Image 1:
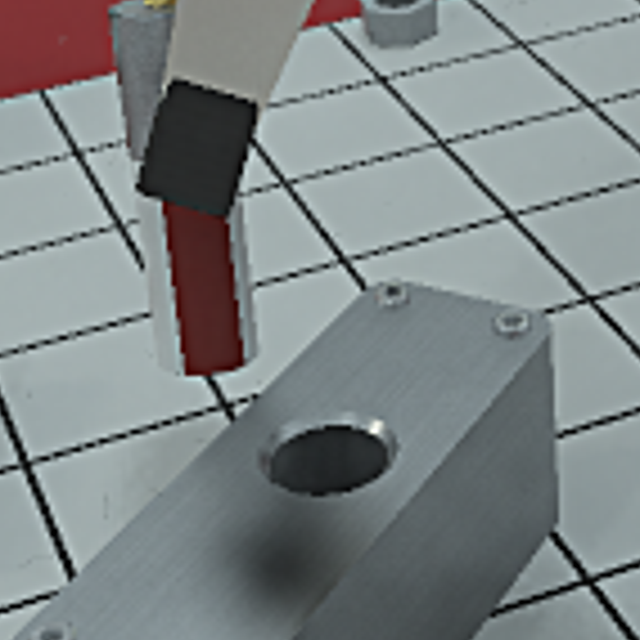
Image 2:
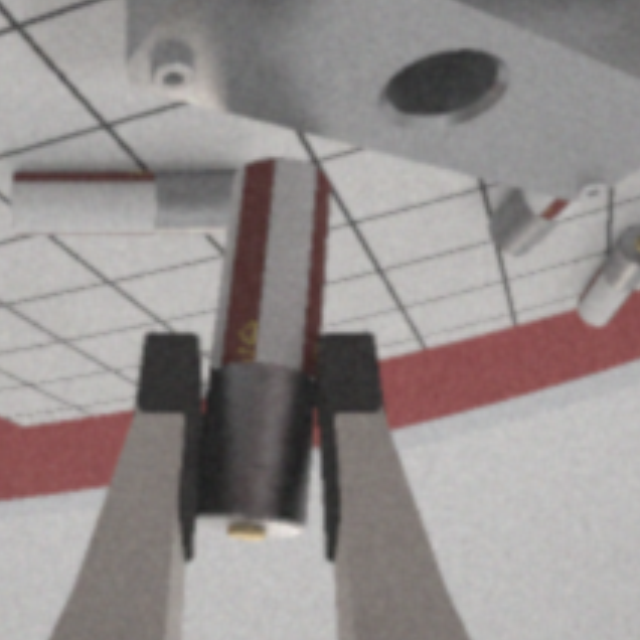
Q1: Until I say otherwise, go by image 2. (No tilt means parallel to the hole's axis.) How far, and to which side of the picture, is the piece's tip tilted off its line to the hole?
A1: 11° to the right
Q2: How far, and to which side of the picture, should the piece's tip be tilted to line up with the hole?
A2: 11° to the left
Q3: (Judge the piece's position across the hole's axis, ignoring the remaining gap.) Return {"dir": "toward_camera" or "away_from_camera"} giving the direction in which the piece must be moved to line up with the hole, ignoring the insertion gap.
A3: {"dir": "toward_camera"}
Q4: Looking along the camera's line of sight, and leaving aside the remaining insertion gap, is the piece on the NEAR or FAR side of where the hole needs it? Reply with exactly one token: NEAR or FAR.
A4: FAR
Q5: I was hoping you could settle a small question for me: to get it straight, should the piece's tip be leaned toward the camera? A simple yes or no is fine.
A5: Yes
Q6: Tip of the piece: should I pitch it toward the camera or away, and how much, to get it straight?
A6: Toward, 4°
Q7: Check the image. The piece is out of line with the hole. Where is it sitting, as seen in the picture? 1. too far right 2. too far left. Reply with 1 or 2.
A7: 2
